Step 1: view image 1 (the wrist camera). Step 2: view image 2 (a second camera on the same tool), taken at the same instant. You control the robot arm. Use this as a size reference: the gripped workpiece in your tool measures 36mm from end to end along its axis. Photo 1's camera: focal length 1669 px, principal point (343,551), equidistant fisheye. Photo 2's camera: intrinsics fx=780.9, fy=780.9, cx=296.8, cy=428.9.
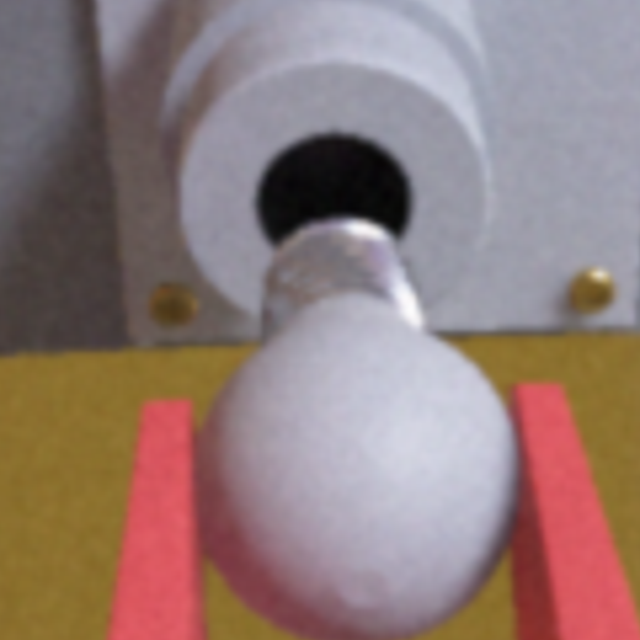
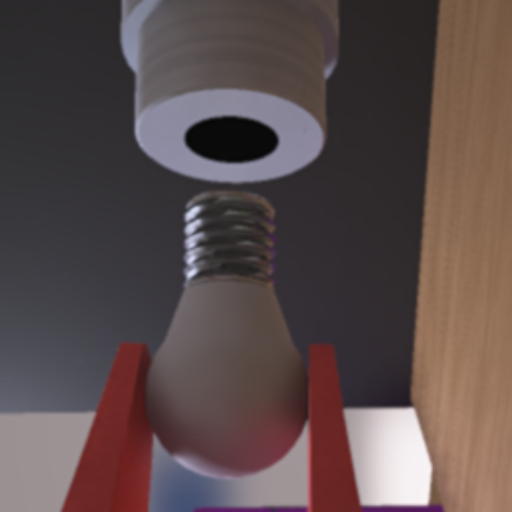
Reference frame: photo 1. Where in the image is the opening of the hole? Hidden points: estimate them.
(334,203)
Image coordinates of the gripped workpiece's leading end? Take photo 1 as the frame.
(339,286)
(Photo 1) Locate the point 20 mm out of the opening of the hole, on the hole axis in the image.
(342,331)
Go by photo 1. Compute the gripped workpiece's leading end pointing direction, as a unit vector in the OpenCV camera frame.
[-0.04, -0.63, 0.78]
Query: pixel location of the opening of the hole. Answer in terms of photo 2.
(231,141)
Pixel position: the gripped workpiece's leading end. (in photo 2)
(230,208)
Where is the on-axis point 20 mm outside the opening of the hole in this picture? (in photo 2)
(232,282)
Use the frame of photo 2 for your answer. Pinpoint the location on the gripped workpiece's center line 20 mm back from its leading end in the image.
(229,355)
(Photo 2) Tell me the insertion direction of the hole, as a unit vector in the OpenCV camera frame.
[-0.01, -0.99, 0.14]
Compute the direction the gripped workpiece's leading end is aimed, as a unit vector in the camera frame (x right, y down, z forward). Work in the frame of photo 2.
[0.00, -0.99, 0.14]
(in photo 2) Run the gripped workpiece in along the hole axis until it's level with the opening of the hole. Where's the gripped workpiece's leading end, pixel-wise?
(230,134)
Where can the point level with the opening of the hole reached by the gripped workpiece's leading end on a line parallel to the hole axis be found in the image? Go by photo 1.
(335,223)
